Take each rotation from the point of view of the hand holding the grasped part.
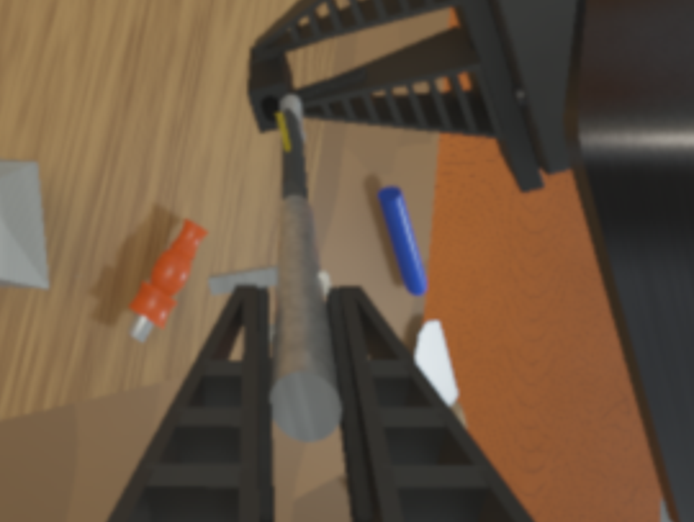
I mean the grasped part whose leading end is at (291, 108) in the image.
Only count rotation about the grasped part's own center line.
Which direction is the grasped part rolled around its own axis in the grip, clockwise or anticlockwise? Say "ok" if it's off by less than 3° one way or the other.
anticlockwise
